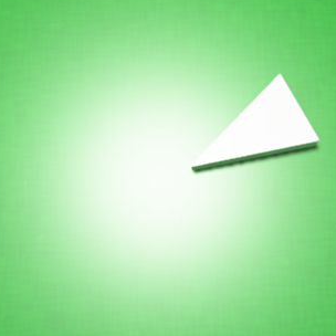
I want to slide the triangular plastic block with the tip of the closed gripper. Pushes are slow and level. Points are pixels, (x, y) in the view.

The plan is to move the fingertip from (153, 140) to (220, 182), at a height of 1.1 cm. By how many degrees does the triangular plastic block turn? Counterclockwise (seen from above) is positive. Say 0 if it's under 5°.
23
